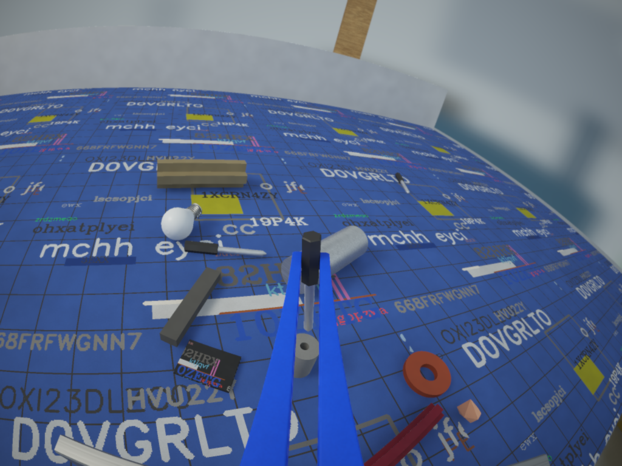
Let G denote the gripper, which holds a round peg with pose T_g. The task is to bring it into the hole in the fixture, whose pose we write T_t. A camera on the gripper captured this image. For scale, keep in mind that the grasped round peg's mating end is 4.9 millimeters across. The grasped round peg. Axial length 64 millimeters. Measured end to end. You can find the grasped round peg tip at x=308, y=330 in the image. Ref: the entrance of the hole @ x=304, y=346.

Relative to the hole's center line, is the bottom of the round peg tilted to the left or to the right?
right
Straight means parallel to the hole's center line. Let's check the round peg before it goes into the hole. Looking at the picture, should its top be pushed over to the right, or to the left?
Right
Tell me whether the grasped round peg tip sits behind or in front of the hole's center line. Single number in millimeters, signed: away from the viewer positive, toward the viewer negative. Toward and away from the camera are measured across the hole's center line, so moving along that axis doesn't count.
9.3
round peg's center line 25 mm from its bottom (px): x=309, y=299
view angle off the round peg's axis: 38 deg
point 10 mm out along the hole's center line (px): x=309, y=335
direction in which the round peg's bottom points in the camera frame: [-0.03, 0.83, 0.56]
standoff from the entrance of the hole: 2.4 mm
